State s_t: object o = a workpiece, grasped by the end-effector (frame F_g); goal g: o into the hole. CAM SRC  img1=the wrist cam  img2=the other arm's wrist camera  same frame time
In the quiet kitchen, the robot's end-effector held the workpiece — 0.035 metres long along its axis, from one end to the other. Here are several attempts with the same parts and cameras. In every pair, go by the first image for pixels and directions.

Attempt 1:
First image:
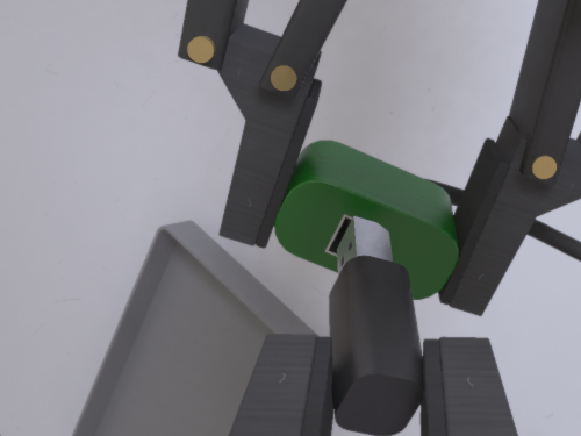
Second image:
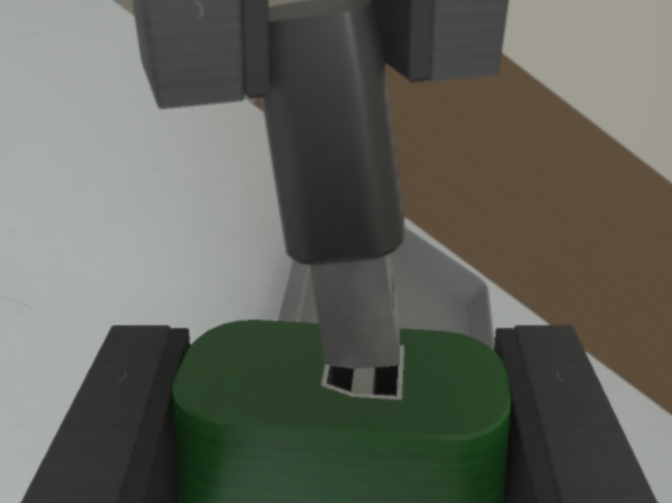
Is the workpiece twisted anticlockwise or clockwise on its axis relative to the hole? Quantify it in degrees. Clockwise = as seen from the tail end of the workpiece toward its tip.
anticlockwise, 2°
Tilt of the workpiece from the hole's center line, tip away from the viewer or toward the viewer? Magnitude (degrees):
toward, 7°
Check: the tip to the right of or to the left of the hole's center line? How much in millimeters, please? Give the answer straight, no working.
right, 1.7 mm
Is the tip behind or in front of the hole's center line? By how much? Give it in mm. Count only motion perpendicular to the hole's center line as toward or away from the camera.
in front, 5.5 mm
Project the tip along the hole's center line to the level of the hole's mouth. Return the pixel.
(365, 217)
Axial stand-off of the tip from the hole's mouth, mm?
6.9 mm

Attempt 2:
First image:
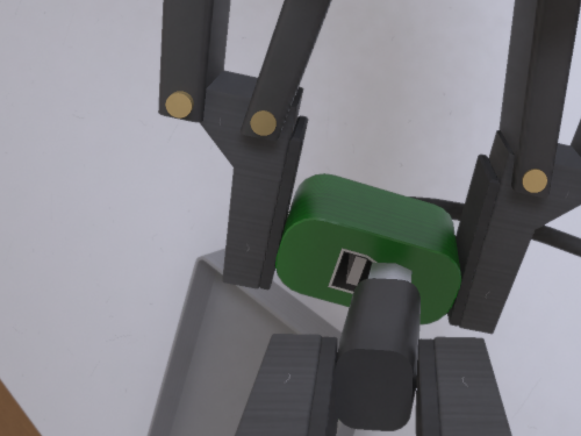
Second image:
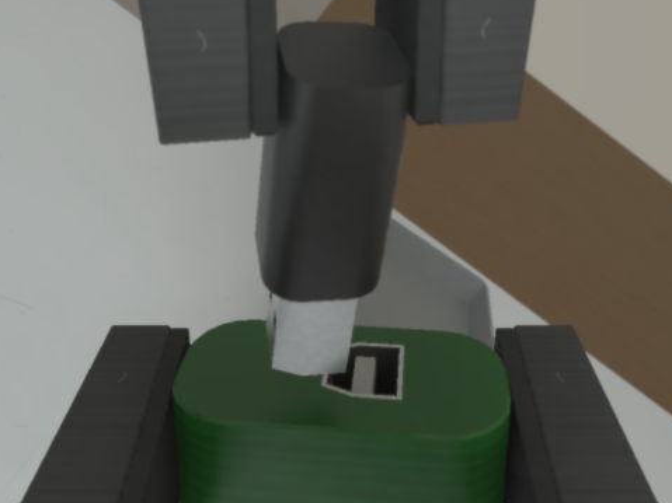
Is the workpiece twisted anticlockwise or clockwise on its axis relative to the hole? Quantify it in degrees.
anticlockwise, 17°
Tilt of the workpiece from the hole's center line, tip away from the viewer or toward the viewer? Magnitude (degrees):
away, 13°
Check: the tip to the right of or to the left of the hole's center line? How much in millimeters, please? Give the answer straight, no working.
right, 6.8 mm
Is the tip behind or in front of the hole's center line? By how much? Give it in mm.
in front, 1.8 mm
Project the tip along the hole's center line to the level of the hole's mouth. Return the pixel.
(391, 267)
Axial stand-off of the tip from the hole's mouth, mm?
5.0 mm

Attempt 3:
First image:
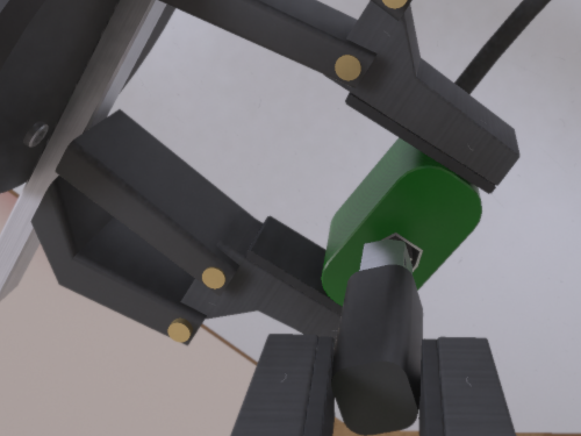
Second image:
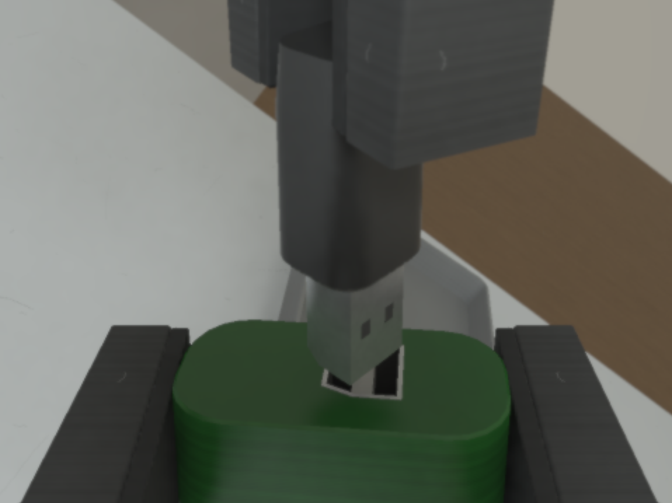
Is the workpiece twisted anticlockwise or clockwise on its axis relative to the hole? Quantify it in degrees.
clockwise, 37°
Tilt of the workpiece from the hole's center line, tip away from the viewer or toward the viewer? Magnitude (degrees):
away, 2°
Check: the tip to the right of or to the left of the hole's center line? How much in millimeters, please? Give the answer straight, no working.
left, 1.1 mm
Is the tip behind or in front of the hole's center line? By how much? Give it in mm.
in front, 2.4 mm
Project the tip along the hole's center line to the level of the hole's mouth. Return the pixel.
(389, 245)
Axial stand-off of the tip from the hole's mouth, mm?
3.9 mm

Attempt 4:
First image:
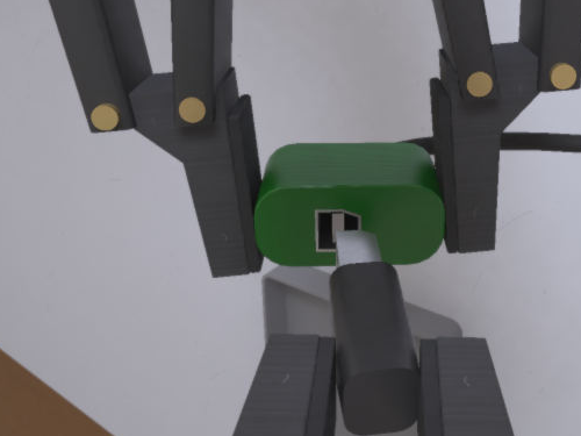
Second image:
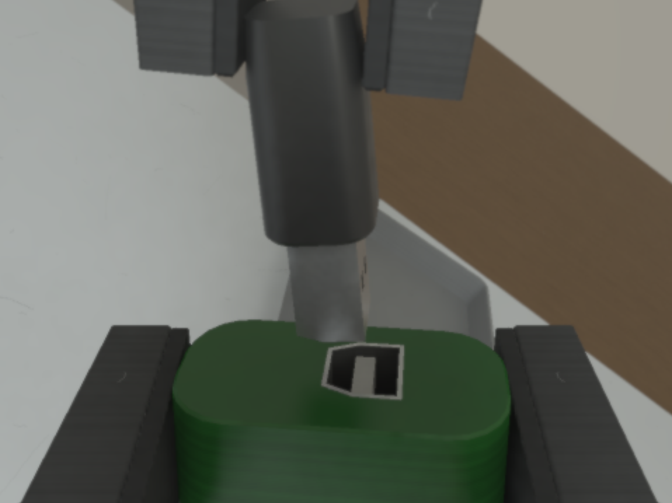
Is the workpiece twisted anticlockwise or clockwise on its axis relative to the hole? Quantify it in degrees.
0°
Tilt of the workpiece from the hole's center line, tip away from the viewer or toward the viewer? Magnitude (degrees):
toward, 1°
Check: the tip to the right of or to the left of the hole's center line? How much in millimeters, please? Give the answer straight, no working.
right, 3.3 mm
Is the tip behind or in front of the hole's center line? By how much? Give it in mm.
0.0 mm
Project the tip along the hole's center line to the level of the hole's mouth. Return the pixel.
(355, 230)
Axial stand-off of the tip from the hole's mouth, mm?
5.6 mm

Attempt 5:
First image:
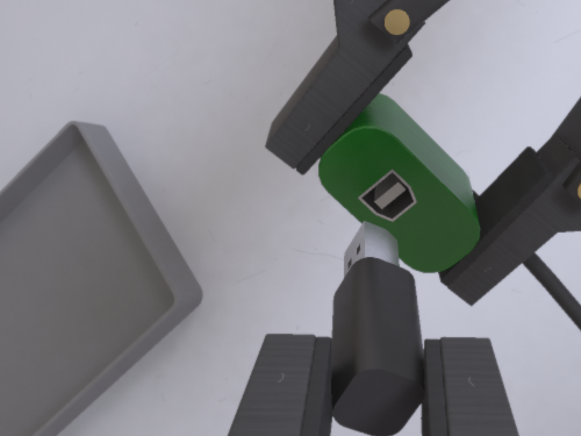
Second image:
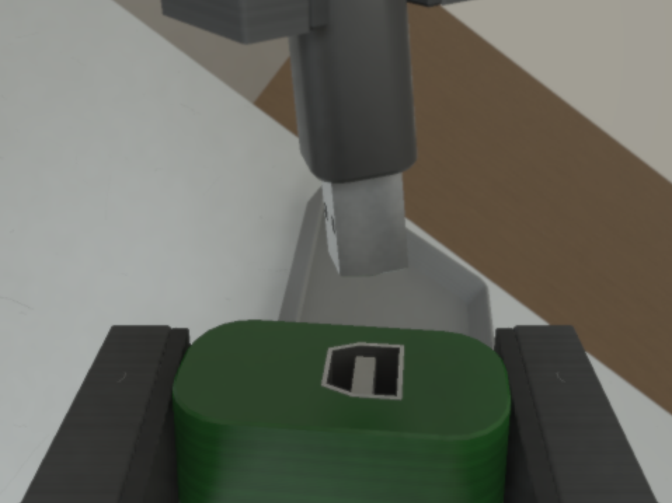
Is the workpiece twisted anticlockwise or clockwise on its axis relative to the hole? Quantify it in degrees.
anticlockwise, 19°
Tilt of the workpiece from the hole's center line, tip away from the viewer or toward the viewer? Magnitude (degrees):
toward, 4°
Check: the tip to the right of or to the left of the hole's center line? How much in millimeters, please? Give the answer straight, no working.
left, 3.0 mm
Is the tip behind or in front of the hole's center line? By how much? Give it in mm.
behind, 3.3 mm
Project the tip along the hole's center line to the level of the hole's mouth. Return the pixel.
(374, 212)
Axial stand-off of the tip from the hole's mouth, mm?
10.9 mm

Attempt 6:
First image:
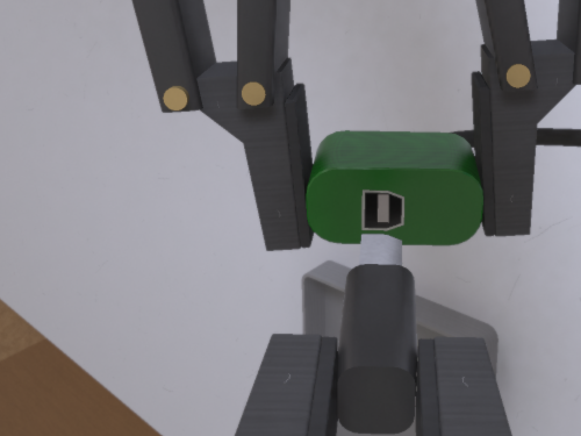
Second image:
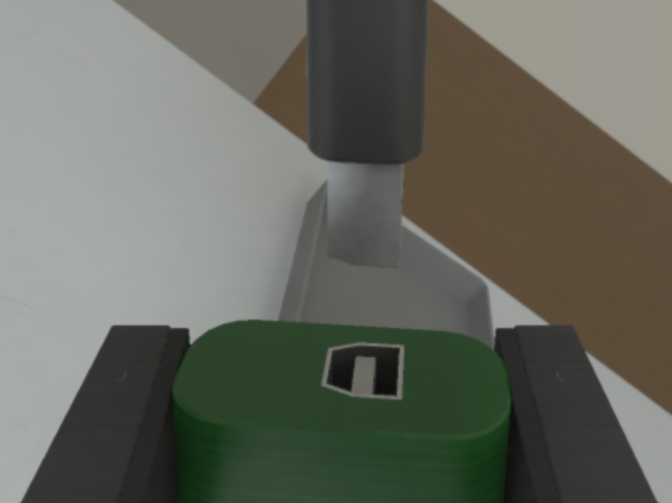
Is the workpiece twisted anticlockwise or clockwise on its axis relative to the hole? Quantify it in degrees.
0°
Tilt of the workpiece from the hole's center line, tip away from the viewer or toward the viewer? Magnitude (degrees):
0°
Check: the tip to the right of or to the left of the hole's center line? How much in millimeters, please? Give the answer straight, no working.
0.0 mm
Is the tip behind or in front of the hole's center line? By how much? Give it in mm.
0.0 mm
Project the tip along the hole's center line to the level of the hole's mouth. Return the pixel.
(383, 210)
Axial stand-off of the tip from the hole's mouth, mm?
14.7 mm
